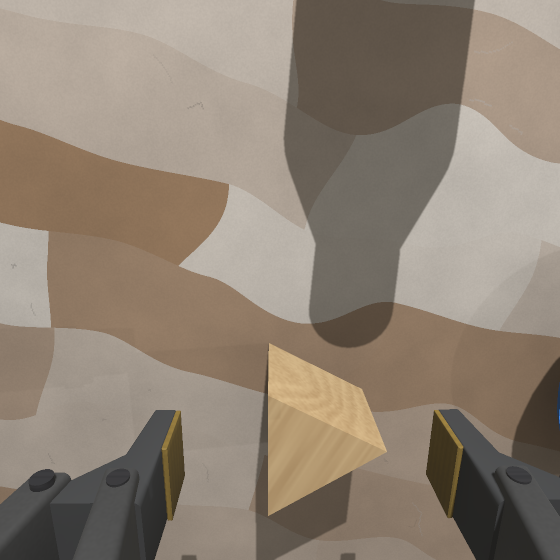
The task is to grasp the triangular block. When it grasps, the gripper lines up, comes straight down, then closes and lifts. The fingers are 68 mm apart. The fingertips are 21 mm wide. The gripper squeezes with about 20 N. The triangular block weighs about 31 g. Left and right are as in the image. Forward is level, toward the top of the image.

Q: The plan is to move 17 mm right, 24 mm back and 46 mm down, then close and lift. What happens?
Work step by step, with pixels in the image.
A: Open fingertips: (253, 418) and (423, 418)
Their height above the table: 30 mm
Way in: clear.
The fingers overlap it by 14 mm from their tips.
Width at the pads: 44 mm
Once gripped, the pads press on it head-on.
Weight: about 31 g
Center of mass: (303, 420), 8 mm horizontally from the middle of where it's gripped
The pads can hold that.
Answer: It's held firmly, and lifts cleanly.

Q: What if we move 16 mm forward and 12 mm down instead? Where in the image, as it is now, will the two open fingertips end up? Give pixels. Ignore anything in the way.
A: (188, 368) and (419, 368)

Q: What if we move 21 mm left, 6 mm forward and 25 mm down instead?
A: (132, 378) and (338, 378)

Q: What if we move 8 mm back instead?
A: (185, 469) and (426, 467)

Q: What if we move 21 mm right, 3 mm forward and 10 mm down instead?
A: (261, 412) and (488, 411)

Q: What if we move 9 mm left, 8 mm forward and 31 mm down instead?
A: (173, 364) and (371, 364)

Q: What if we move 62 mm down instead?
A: (213, 346) and (375, 346)

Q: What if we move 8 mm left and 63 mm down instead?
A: (196, 345) and (356, 345)

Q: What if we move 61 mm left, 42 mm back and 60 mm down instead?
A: (77, 436) and (232, 436)
